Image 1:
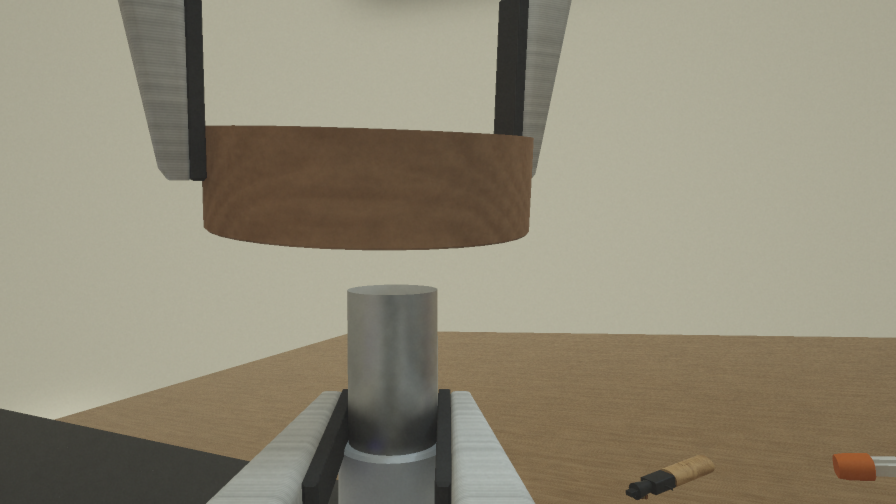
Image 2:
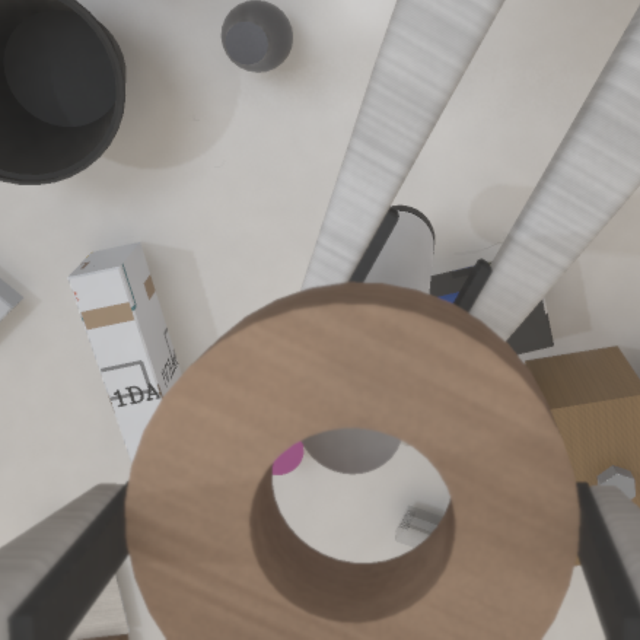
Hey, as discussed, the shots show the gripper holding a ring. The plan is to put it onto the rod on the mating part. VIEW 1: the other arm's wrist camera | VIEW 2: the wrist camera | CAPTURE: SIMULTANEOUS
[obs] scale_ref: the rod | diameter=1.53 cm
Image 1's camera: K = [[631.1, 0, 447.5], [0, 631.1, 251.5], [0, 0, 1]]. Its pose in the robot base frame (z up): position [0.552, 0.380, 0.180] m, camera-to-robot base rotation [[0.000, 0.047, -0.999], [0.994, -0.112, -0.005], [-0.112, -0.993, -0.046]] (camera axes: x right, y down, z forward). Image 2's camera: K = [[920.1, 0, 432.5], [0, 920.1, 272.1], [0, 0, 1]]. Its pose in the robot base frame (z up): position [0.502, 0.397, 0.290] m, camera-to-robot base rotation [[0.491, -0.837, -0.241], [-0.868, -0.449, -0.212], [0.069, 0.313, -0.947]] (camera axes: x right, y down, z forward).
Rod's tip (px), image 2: (350,426)
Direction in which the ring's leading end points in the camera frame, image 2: [0.00, -0.15, 0.99]
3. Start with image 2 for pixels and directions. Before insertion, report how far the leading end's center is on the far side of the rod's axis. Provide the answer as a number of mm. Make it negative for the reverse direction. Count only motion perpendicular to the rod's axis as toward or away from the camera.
2
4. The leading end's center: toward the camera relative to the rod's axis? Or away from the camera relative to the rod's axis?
Away
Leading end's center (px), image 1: (371,226)
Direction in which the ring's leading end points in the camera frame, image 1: [-0.03, 0.99, 0.16]
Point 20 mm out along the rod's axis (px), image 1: (392,170)
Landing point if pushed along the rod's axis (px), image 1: (371,288)
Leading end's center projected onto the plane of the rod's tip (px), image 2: (369,443)
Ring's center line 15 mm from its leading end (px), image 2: (352,525)
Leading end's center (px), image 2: (362,477)
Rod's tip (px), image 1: (392,289)
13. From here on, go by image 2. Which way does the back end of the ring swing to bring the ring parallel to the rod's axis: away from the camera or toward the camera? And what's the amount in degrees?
Away, 6.0 deg
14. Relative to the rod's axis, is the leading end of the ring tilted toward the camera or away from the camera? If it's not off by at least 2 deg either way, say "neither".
Away
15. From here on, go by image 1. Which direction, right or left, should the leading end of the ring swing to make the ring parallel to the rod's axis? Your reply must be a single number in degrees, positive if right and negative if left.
1.2
